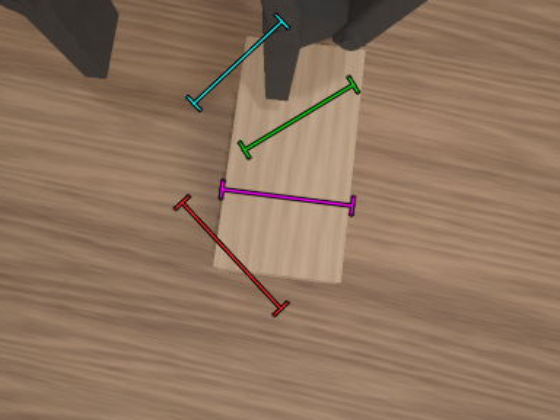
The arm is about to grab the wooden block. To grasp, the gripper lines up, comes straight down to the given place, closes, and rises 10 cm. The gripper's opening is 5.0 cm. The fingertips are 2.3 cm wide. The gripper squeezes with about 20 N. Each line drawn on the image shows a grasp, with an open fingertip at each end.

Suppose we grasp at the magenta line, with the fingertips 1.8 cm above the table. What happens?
It's held firmly, and lifts cleanly.
